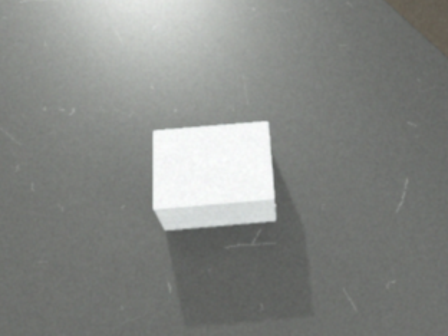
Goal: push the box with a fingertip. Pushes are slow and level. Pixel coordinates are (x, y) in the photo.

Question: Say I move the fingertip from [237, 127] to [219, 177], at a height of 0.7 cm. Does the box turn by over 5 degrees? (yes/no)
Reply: no
